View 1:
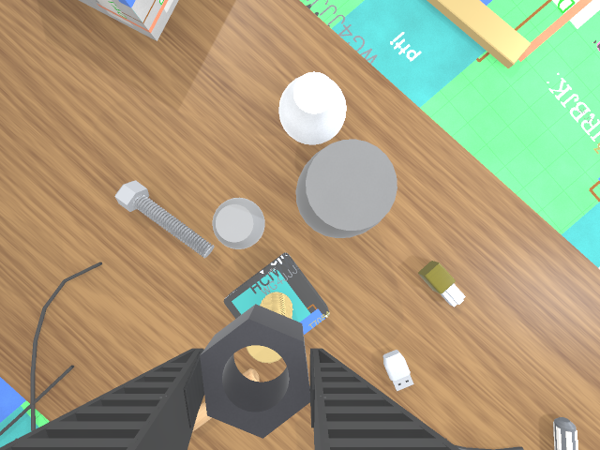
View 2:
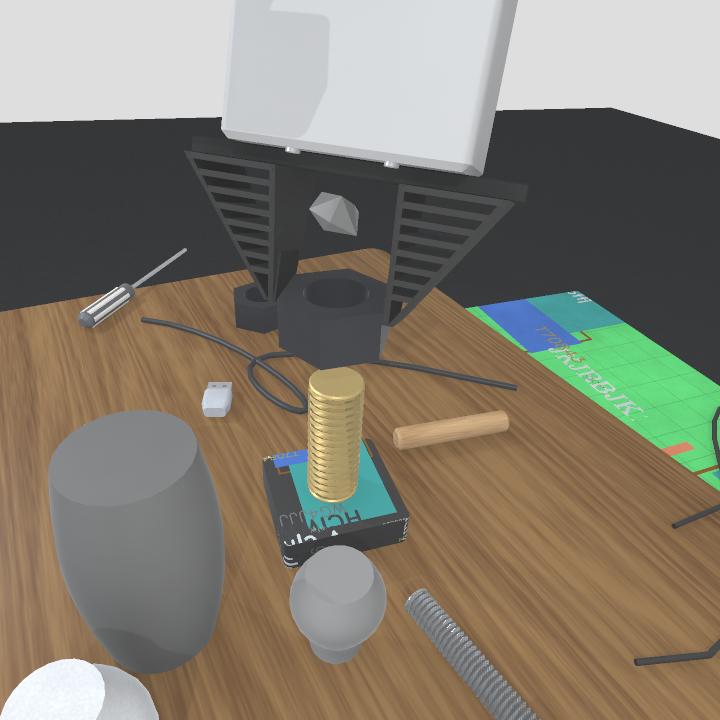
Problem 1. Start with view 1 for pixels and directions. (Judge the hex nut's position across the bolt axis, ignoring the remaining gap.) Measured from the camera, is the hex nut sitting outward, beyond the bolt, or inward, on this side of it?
Inward

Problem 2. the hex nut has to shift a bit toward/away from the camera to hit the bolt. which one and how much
away, 3.0 mm
